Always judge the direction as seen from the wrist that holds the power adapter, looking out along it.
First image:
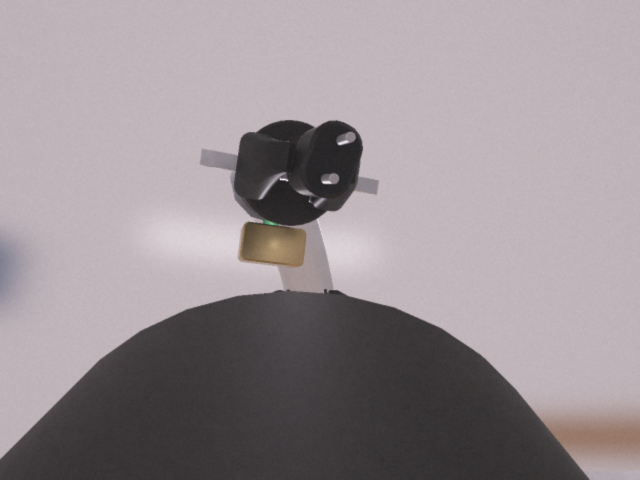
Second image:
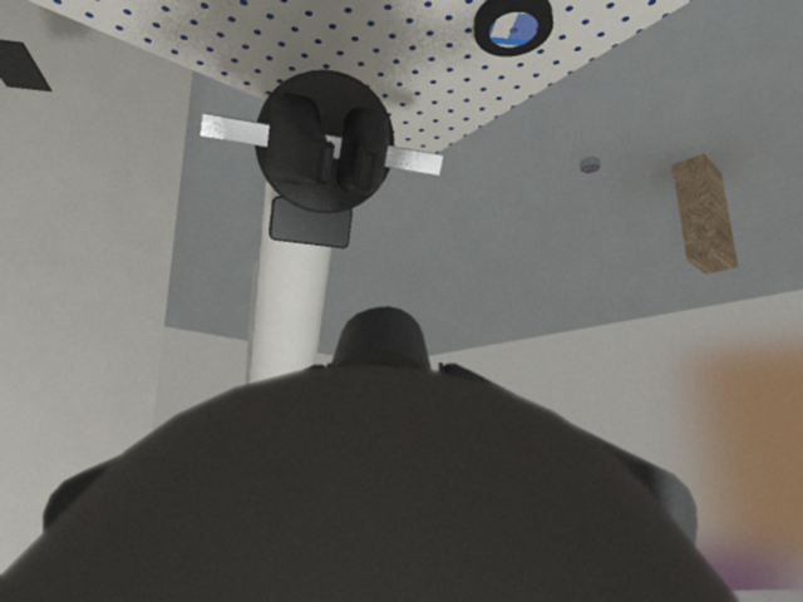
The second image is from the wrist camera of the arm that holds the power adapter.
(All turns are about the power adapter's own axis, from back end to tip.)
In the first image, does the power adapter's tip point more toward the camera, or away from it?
toward

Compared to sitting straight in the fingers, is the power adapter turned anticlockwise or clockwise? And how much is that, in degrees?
anticlockwise, 12.9°

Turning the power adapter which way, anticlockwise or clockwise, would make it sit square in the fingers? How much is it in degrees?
clockwise, 12.9°
